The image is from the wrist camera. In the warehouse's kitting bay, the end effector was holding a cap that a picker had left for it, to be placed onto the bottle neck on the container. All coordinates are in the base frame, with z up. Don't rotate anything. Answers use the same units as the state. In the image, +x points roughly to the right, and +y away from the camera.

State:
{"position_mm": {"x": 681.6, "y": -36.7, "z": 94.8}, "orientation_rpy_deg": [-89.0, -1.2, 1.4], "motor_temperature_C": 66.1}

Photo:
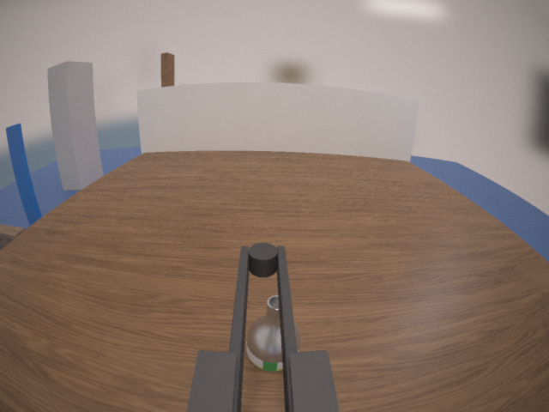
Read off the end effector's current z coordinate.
94.8

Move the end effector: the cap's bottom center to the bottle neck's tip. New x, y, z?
{"x": 691.8, "y": -45.0, "z": 71.9}

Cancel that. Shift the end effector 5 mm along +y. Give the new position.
{"x": 681.6, "y": -31.7, "z": 94.8}
